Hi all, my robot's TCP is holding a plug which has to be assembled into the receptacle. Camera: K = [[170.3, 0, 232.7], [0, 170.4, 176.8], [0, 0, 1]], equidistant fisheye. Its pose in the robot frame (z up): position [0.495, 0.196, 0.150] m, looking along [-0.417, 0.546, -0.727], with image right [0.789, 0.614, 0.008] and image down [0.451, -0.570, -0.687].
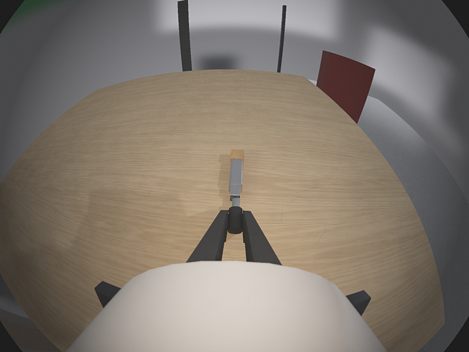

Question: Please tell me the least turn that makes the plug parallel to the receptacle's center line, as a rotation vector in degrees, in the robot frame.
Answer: [2, 1, -1]
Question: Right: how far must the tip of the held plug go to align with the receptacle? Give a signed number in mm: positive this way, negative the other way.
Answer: -1.2
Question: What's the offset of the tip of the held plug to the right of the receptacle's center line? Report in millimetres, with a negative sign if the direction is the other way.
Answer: 1.2
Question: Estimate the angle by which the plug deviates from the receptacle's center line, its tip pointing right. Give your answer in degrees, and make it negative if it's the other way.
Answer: -1
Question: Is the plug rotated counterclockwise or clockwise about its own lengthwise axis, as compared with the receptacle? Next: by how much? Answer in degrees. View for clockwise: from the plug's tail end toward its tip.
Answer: Can't tell exactly from this view: somewhere between 32° clockwise and 18° counterclockwise. I'd look again from closer, or from another side.
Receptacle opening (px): (234, 198)
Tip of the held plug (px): (236, 200)
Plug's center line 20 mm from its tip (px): (235, 217)
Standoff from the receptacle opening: 1.7 mm
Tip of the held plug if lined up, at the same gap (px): (234, 199)
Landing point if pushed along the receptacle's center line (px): (236, 198)
